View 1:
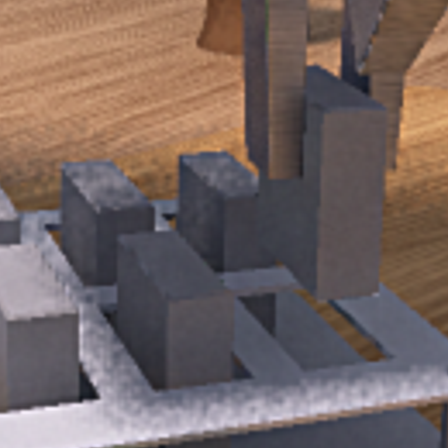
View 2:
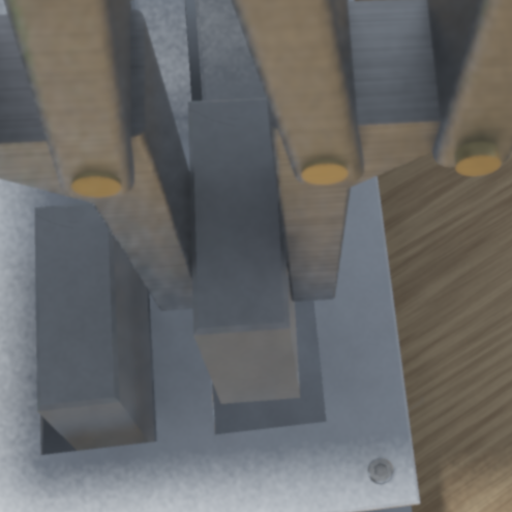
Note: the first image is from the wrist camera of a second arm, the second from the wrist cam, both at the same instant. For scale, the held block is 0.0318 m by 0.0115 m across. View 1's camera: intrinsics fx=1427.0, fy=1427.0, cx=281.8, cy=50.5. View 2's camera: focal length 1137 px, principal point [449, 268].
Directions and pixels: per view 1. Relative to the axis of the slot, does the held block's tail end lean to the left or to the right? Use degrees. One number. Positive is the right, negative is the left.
0

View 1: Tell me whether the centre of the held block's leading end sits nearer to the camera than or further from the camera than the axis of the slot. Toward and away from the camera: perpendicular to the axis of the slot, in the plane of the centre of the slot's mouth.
Nearer

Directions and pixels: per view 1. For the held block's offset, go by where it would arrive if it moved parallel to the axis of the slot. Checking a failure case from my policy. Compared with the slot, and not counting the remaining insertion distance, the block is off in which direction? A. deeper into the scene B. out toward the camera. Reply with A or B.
B

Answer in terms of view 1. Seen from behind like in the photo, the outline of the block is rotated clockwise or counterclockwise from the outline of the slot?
clockwise

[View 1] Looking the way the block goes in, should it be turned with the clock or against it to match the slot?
Against it

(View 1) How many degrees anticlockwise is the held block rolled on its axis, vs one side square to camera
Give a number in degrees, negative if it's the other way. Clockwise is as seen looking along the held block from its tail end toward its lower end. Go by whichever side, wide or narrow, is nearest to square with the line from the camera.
+21

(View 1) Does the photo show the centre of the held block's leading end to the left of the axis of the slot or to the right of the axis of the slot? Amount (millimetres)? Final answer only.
1 mm right

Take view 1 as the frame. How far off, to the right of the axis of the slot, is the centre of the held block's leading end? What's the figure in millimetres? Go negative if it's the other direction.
+1
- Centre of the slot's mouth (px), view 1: [308, 322]
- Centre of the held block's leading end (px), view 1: [314, 267]
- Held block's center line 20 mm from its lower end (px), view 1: [318, 160]
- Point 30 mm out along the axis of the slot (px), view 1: [315, 164]
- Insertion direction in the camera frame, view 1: [-0.03, 0.98, 0.21]
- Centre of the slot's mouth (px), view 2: [261, 314]
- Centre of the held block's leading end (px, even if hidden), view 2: [256, 300]
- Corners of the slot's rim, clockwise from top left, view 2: [199, 213], [303, 203], [326, 421], [214, 434]
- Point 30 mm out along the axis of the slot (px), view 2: [246, 243]
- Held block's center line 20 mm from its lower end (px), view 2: [245, 250]
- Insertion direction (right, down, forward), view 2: [-0.09, 0.36, 0.93]
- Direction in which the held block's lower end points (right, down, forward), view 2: [-0.09, 0.36, 0.93]
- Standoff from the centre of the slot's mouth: 11 mm
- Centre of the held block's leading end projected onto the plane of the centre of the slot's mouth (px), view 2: [261, 323]
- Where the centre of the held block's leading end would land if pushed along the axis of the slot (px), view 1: [311, 326]

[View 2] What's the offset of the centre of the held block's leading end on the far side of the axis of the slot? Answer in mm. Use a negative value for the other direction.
-2

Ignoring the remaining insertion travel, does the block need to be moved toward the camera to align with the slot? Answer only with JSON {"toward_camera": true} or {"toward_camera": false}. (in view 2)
{"toward_camera": false}
